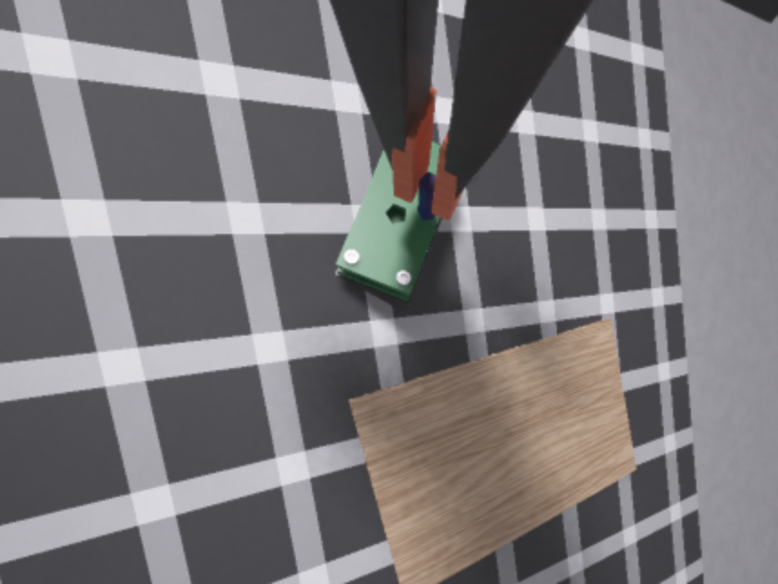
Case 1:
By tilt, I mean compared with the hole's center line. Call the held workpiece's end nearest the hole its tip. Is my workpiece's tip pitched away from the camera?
Yes.
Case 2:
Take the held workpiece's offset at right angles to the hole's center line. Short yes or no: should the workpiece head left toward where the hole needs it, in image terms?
Yes
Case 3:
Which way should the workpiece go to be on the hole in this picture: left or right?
left
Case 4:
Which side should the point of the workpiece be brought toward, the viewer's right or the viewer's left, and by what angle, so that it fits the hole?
The viewer's left, 4°
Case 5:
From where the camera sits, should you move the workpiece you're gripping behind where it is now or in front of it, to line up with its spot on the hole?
In front
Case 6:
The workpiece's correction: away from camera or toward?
Toward the camera.
